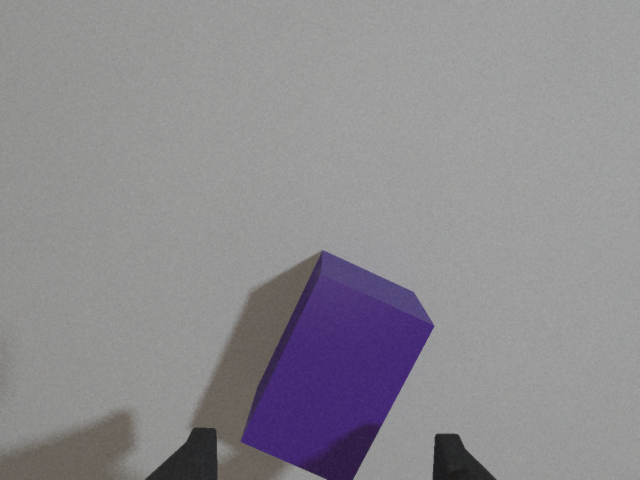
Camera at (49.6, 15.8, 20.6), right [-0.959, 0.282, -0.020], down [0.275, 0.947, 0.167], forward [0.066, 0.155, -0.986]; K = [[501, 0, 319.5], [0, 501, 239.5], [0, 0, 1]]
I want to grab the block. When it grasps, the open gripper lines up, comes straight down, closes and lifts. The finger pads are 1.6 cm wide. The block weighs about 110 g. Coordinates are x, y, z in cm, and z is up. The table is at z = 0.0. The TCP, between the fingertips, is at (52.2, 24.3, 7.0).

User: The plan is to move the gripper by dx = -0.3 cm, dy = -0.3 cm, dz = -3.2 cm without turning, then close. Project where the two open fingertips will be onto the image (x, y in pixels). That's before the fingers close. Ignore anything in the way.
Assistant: (241, 394) and (419, 398)

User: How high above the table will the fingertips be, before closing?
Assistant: 3.8 cm

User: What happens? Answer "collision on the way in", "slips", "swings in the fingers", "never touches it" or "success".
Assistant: success

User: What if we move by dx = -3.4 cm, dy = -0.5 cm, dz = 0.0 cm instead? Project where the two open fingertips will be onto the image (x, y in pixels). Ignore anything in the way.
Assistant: (321, 411) and (542, 417)

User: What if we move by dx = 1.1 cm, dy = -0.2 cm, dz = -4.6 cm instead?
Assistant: (213, 387) and (378, 391)

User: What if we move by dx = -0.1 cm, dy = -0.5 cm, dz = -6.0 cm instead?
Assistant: (248, 358) and (403, 362)

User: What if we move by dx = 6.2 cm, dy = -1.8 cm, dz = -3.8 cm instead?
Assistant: (68, 395) and (238, 399)
